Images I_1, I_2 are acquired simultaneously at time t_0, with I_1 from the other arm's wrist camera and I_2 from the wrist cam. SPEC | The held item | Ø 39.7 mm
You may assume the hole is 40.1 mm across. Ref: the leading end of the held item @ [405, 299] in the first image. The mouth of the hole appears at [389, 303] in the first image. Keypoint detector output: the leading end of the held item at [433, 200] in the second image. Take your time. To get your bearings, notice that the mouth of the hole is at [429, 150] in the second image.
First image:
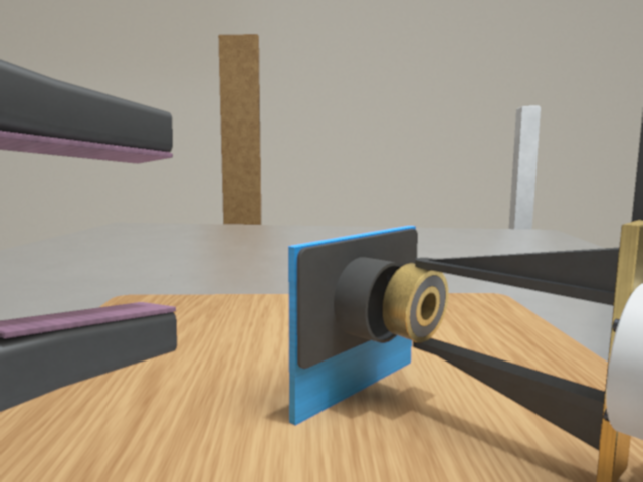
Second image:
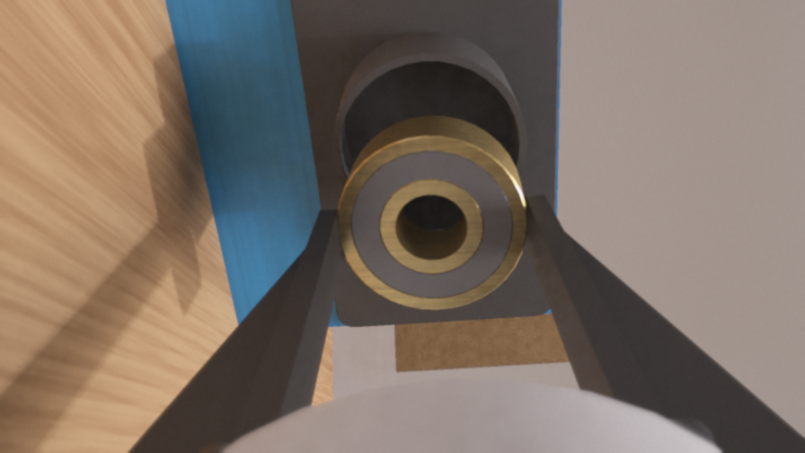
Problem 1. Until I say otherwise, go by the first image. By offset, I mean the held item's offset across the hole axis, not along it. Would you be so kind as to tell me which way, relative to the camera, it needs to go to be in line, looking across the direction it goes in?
Toward the camera

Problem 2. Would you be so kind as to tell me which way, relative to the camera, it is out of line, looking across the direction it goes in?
Away from the camera

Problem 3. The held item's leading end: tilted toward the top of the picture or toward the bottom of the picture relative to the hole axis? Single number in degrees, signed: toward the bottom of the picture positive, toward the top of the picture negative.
-4

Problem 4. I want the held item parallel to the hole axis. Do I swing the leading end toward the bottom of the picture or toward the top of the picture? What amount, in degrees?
4 degrees down

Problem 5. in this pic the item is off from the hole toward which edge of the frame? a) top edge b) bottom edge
a

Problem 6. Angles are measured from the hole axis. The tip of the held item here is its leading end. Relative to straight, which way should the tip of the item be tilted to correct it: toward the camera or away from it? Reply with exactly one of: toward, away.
toward

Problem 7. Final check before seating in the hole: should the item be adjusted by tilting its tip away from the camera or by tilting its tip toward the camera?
It should be adjusted by tilting its tip 2° toward the camera.
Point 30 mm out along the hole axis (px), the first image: [440, 314]
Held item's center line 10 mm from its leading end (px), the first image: [420, 304]
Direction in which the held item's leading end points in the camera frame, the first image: [-0.71, -0.18, 0.69]
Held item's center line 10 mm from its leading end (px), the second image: [432, 218]
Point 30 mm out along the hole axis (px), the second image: [433, 209]
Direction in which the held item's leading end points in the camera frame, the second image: [0.07, -0.41, 0.91]
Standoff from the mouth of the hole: 0.0024 m
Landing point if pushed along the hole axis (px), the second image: [433, 196]
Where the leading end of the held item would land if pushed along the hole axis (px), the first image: [401, 298]
